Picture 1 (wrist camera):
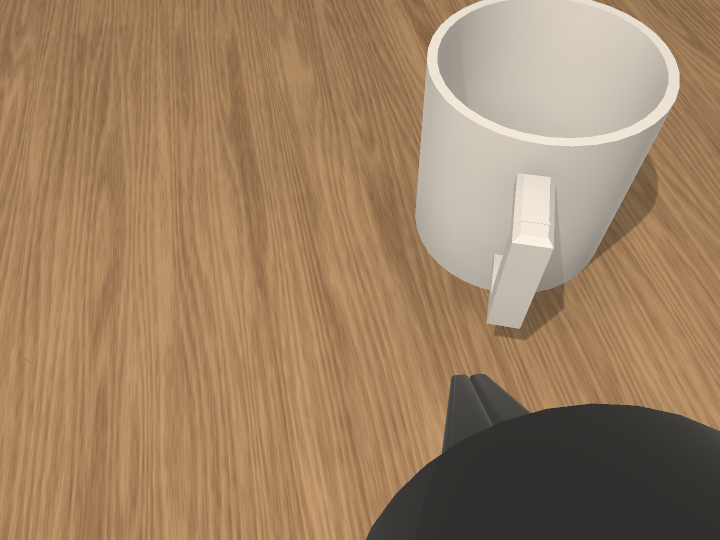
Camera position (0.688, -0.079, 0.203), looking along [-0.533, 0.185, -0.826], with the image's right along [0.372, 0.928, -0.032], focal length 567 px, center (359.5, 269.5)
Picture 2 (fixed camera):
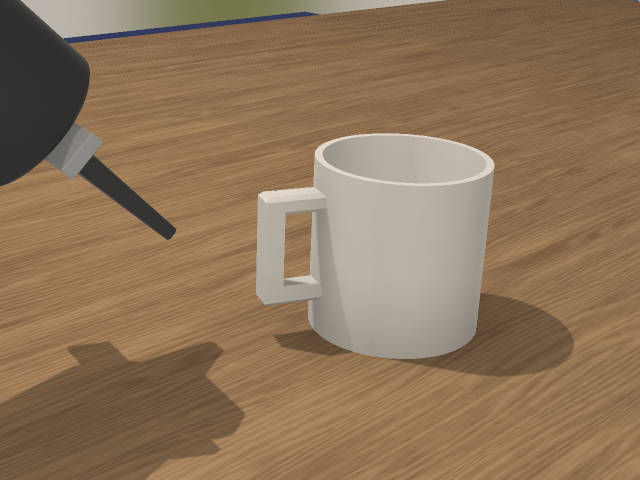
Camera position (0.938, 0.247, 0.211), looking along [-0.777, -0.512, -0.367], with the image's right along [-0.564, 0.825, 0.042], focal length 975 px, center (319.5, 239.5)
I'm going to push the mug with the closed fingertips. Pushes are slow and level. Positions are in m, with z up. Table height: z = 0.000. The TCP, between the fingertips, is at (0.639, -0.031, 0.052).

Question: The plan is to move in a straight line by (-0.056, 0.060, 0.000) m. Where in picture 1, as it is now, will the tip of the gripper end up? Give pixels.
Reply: (544, 184)

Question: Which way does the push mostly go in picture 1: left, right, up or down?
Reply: up

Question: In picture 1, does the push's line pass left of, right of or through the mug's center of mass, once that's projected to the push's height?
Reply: Right of it

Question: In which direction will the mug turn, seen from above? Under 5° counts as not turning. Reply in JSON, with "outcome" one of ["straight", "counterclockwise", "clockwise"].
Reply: {"outcome": "counterclockwise"}

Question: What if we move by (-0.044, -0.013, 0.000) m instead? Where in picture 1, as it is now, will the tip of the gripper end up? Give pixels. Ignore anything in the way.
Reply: (367, 278)

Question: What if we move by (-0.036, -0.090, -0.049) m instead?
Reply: (179, 440)

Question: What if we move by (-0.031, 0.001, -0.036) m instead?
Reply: (418, 347)

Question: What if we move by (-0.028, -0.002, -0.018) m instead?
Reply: (416, 334)
